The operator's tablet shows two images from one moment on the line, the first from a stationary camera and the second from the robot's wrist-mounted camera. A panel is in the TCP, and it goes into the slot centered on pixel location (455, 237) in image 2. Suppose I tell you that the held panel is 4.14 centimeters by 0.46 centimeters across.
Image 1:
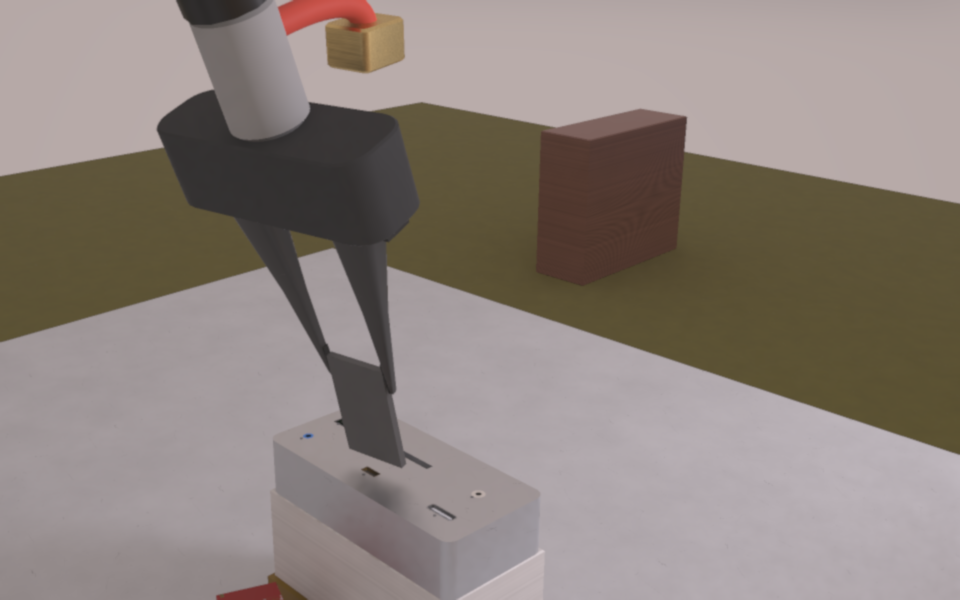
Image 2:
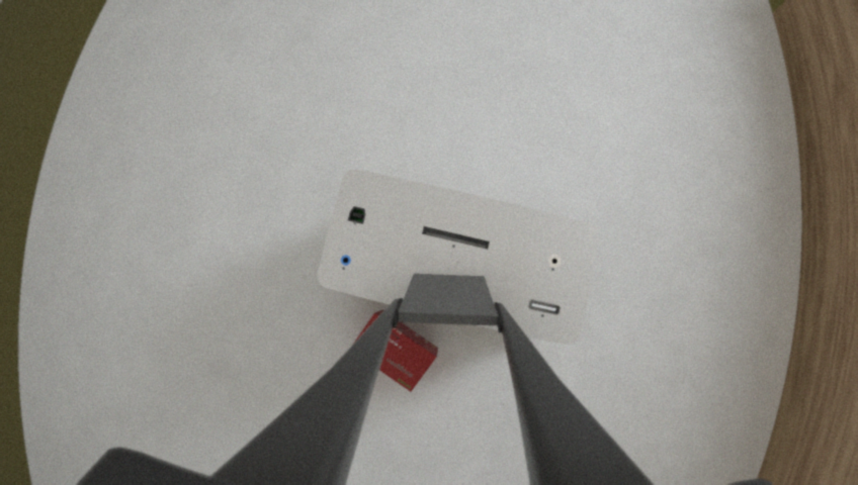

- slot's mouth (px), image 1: (407, 455)
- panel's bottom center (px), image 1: (377, 456)
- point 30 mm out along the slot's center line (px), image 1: (407, 412)
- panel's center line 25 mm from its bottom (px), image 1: (370, 424)
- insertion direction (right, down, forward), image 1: [-0.02, 0.94, 0.35]
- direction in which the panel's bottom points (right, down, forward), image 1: [0.12, 0.84, 0.53]
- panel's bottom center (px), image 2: (448, 278)
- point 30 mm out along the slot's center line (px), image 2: (456, 231)
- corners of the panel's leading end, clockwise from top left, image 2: (413, 273), (484, 276), (483, 283), (413, 280)
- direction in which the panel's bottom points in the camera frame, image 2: [0.05, -0.14, 0.99]
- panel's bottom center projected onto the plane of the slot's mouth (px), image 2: (448, 278)
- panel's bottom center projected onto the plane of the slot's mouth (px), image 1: (377, 470)
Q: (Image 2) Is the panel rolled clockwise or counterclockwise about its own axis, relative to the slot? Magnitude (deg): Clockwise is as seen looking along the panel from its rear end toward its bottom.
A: 11° counterclockwise
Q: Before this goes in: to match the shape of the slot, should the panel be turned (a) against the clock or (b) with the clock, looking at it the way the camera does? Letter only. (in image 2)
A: b
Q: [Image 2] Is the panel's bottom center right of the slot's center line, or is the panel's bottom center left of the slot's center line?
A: left
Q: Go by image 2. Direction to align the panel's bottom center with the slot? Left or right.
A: right
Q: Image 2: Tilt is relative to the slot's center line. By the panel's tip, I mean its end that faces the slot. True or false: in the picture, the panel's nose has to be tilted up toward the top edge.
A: False
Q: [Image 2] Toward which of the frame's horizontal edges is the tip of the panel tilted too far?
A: Toward the top edge
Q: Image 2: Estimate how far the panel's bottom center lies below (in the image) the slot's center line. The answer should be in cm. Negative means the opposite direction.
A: 2.52
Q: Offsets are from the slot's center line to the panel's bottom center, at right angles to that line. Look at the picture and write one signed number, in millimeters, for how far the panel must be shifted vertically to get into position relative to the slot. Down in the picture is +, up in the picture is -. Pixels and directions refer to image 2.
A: -25.2 mm
